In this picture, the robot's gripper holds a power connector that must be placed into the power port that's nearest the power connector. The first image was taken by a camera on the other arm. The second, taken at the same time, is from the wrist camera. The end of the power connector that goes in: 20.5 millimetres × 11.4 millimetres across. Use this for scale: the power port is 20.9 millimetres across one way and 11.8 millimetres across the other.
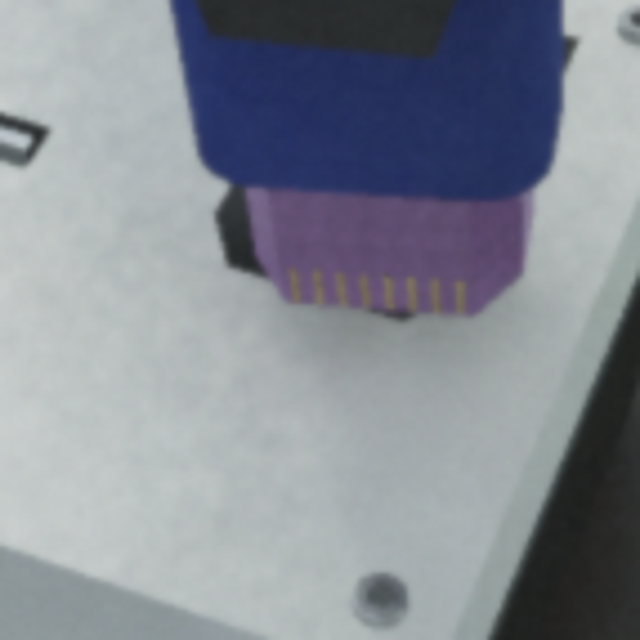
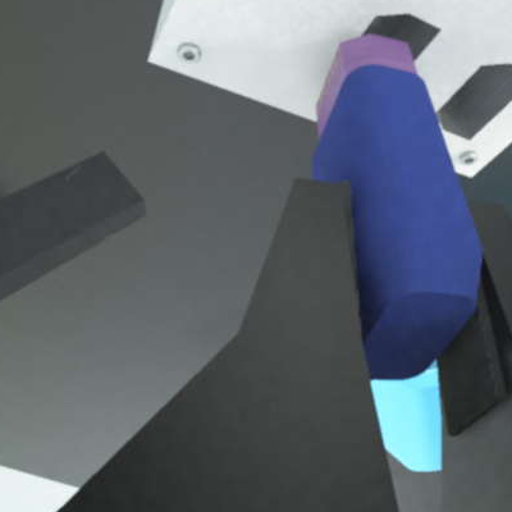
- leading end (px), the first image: (391,256)
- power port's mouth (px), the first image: (341,241)
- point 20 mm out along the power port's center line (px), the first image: (349,50)
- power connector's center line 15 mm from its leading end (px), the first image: (377,108)
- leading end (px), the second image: (357,81)
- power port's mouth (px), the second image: (381,57)
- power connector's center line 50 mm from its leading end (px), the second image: (407,330)
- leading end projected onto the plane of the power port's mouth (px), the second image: (356,70)
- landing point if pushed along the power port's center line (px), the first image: (389,281)
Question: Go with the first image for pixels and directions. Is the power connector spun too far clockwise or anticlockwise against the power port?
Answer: anticlockwise
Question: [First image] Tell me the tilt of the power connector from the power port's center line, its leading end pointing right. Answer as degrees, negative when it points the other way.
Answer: 6
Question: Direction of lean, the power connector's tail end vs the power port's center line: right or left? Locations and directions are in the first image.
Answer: left
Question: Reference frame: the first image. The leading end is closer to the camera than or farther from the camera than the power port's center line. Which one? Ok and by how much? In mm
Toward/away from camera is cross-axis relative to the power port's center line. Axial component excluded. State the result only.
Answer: closer, 4 mm
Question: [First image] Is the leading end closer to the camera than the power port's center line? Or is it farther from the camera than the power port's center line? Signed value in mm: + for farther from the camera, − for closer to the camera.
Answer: -4
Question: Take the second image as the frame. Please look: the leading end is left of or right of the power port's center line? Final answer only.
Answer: left
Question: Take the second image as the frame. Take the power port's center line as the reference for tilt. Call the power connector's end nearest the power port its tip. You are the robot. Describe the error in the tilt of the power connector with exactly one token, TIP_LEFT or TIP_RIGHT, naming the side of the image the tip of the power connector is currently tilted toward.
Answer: TIP_LEFT
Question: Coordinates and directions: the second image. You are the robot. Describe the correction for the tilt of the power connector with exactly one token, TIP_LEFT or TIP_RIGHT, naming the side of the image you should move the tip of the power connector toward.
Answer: TIP_RIGHT
